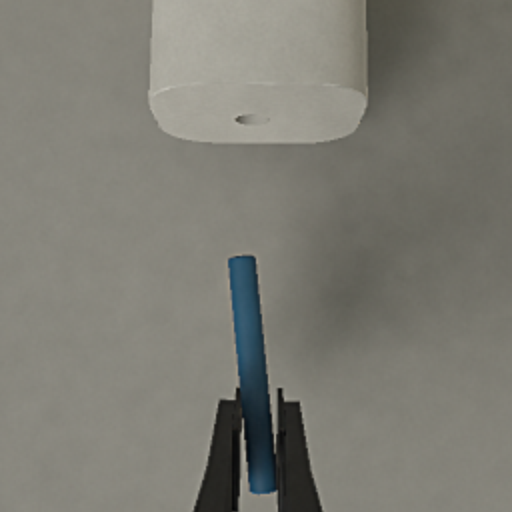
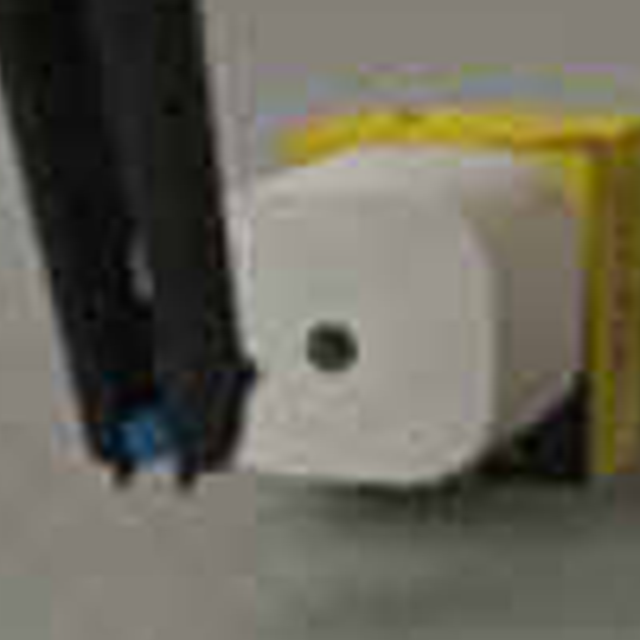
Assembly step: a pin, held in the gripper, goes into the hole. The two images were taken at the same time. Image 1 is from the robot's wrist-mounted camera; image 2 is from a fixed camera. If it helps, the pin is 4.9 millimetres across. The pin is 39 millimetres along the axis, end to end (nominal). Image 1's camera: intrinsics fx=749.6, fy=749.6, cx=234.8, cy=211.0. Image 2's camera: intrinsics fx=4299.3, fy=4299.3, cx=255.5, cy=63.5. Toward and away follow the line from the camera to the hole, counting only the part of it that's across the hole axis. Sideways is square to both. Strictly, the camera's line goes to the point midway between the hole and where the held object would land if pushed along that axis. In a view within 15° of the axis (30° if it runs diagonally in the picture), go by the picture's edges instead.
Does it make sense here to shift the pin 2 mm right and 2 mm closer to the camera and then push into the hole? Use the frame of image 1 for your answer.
No. That move goes the wrong way. Tilt the pin's rear end 6° left, pivoting on its leading end. Shift the pin 2 mm right and 2 mm farther from the camera. Then slide it straight in.

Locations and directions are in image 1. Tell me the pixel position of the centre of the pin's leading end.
[241, 257]

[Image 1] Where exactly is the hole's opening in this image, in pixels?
[252, 119]

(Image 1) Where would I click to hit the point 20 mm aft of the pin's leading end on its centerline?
[252, 373]

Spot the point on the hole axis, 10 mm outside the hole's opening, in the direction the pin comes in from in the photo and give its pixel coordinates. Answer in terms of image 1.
[251, 172]

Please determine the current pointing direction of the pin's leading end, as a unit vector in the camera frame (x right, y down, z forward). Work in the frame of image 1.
[-0.09, -0.98, 0.19]

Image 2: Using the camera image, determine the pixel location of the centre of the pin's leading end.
[241, 373]

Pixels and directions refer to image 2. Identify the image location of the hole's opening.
[331, 348]

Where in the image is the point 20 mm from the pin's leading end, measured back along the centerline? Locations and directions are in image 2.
[194, 407]

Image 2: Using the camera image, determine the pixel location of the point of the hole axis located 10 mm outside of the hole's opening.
[302, 364]

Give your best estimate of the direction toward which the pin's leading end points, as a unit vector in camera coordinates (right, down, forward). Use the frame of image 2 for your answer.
[0.24, -0.11, 0.96]

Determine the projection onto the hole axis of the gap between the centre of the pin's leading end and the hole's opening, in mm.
26

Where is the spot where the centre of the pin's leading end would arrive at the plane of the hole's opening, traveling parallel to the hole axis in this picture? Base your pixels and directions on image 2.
[317, 333]

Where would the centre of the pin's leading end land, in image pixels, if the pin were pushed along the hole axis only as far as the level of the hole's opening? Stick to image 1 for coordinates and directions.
[243, 117]

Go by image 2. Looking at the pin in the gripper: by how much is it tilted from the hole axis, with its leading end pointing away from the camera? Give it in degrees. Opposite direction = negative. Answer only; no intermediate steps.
6
